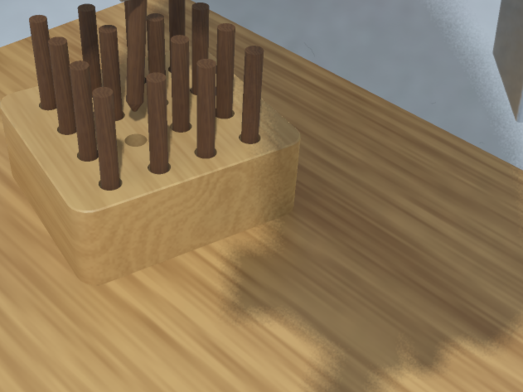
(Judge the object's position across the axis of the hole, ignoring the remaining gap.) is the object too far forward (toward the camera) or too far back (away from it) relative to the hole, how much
too far back, 9.2 mm
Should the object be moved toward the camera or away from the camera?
toward the camera
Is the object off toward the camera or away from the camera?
away from the camera
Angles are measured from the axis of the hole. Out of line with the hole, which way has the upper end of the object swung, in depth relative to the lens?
Away from the lens
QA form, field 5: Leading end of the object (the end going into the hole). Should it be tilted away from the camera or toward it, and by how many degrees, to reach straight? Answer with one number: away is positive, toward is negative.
9°
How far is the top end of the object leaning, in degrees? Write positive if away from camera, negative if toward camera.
+9°
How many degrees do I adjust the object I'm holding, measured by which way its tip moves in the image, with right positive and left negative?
4°
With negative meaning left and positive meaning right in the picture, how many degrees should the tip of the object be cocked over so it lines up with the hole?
4°
